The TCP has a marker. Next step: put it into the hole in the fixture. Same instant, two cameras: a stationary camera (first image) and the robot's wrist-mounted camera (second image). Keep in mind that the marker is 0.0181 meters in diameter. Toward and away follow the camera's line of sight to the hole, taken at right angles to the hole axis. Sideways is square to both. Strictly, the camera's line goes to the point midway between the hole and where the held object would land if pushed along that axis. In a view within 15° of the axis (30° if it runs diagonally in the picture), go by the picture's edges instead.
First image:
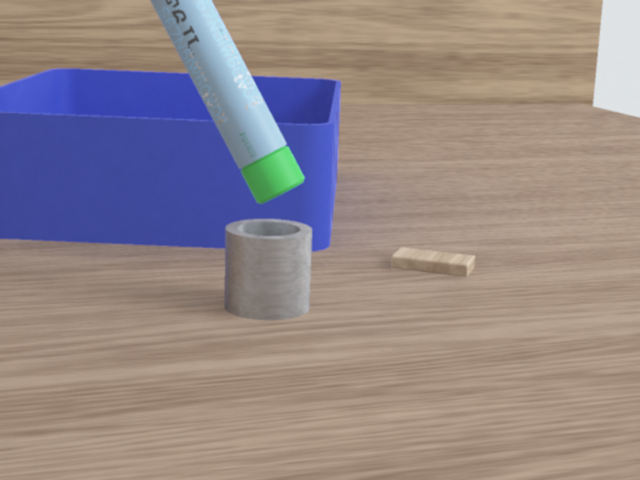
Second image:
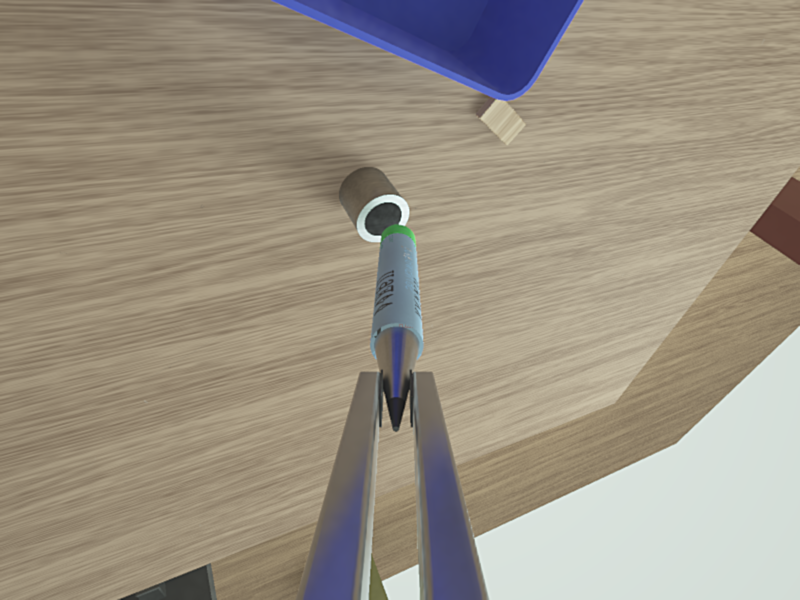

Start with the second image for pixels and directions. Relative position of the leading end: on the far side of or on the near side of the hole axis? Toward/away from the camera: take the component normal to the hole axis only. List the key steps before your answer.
The second image: leading end at (397, 240), hole at (383, 219)
The first image: leading end at (282, 192), hole at (268, 228)
Let g be the gap along the axis, d the offset away from the second image's camera, and s the offset to the right in the second image
s ≈ 0.1 mm
In the second image it looks 13.0 mm out along the axis: 0.68 g + 0.73 d = 13.0
In the first image it looks 12.2 mm out along the axis: 0.97 g - 0.15 d + 0.18 s = 12.2
Solving: g = 13.4 mm, d = 5.3 mm
So: far side
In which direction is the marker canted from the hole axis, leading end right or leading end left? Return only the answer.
right
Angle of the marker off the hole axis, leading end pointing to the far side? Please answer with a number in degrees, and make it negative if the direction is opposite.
29
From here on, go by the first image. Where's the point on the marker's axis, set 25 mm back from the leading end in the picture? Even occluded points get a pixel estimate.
(247, 127)
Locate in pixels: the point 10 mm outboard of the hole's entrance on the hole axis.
(269, 200)
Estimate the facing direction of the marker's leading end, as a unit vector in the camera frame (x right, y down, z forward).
[0.46, 0.88, 0.09]
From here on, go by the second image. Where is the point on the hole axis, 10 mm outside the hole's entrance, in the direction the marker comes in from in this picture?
(390, 230)
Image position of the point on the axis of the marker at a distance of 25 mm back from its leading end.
(397, 259)
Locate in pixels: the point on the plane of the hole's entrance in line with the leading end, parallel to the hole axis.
(387, 225)
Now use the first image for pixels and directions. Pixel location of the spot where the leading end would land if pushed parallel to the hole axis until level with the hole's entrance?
(281, 231)
